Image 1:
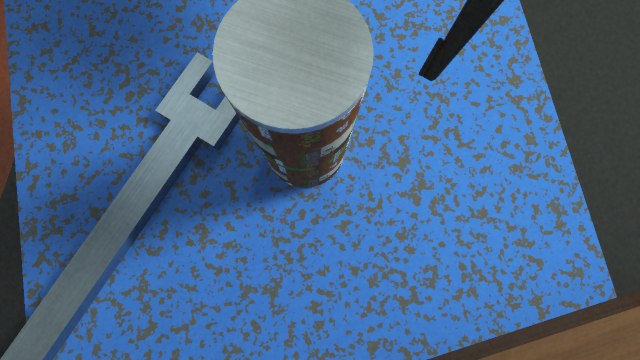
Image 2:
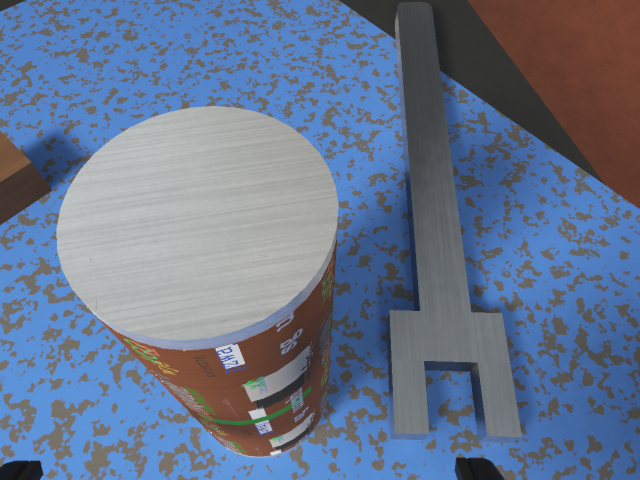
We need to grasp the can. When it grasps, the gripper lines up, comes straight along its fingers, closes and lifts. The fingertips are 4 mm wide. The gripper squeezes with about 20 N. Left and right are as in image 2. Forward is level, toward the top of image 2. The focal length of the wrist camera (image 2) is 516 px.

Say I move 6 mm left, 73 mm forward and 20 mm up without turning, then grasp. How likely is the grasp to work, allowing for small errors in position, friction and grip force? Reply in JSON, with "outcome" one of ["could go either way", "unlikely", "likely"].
{"outcome": "likely"}

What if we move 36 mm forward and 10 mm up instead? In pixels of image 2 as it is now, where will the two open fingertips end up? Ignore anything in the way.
(64, 301) and (444, 299)

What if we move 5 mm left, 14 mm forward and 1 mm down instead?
(40, 404) and (426, 402)
